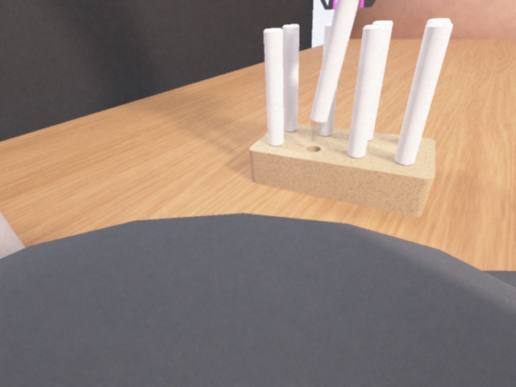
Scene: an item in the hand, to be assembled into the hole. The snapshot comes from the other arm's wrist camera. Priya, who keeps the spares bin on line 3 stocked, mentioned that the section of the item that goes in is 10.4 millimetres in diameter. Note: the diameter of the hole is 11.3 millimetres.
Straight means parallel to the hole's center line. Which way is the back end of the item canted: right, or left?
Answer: It's canted right.

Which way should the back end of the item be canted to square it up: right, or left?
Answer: It should be canted left.

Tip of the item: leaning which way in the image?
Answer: Left
